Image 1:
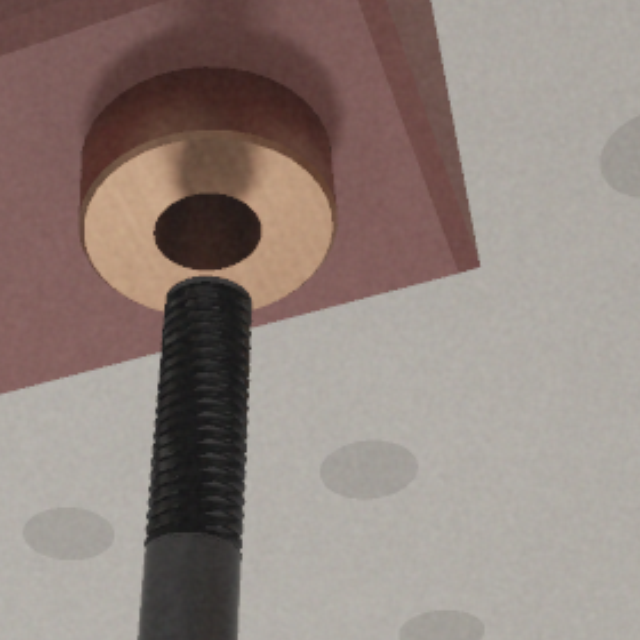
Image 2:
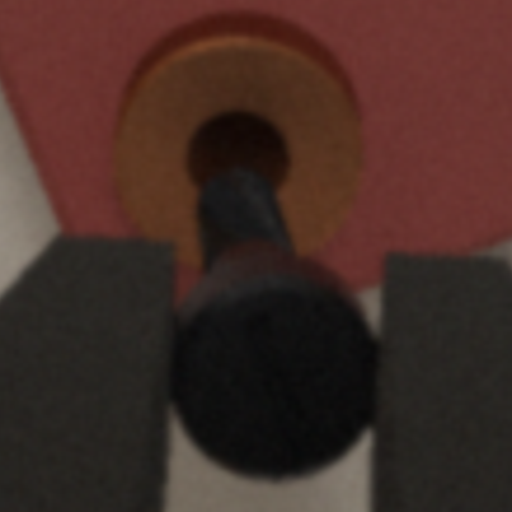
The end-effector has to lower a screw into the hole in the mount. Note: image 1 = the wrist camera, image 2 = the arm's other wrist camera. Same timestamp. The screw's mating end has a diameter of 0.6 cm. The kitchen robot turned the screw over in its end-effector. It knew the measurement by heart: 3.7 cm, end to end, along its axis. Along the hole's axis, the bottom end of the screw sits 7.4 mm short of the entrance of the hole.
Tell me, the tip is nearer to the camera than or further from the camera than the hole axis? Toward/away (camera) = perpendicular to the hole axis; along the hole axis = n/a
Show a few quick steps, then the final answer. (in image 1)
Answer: Image 1: tip at (208, 300), hole at (207, 232)
Image 2: tip at (237, 210), hole at (237, 159)
Let g be the gap along the axis, d the offset away from image 1's camera, and s the offset to the right in image 1
s ≈ -0.1 mm
In image 1 it looks 4.5 mm out along the axis: 0.7 g + 0.72 d = 4.5
In image 2 it looks 3.5 mm out along the axis: 0.34 g - 0.94 d + 0.06 s = 3.5
Solving: g = 7.5 mm, d = -1.0 mm
Answer: Nearer
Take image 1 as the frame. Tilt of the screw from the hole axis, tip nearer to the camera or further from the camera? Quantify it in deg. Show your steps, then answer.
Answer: Tip at (208, 300)
20 mm back along its center line: (191, 571)
If it were straight, that would be at (216, 550)
The difference has a component of 24.0 px further from the camera
At about 9.6 px/mm, that's 24.0 / 9.6 = 2.5 mm
Its tail end leans asin(2.5 / 20) = 7° that way, so its tip points nearer to the camera
Answer: Nearer, 7 deg
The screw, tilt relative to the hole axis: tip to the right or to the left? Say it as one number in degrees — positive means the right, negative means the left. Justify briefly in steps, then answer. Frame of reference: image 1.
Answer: Tip at (208, 300)
20 mm back along its center line: (191, 571)
If it were straight, that would be at (216, 550)
The difference has a component of 25.6 px to the left
At about 17.02 px/mm, that's 25.6 / 17.02 = 1.5 mm
Its tail end leans asin(1.5 / 20) = 4° that way, so its tip points to the right
Answer: +4
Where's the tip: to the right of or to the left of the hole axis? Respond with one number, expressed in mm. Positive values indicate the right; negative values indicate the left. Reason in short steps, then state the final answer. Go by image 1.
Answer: Tip at (208, 300), hole at (207, 232)
Gap along the axis ≈ 7.4 mm
Pushed straight in, it lands at (206, 222)
Its miss has a component of 0.8 px to the left
Scale that way ≈ 14.41 px/mm
Offset = 0.8 / 14.41 = 0.1 mm
Answer: -0.1
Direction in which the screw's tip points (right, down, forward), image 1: [0.09, -0.83, 0.55]
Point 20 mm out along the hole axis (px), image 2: (233, 268)
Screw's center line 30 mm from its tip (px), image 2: (268, 341)
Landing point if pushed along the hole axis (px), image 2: (239, 172)
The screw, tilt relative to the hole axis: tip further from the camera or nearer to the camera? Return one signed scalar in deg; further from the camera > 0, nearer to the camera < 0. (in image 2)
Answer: +7
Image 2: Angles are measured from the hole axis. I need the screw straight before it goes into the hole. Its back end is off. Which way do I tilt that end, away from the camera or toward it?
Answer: Away from the camera.
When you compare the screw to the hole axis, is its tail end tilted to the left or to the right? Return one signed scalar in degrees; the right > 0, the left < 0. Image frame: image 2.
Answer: +4
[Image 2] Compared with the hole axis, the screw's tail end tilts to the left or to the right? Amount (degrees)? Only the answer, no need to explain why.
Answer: Right, 4 deg
